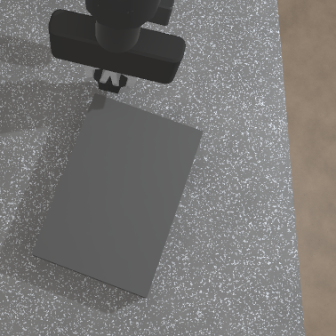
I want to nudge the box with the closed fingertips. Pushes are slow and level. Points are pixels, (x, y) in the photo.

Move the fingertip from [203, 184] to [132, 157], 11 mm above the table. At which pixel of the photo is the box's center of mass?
[118, 193]

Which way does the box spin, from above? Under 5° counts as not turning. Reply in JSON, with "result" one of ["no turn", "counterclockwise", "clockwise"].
{"result": "counterclockwise"}
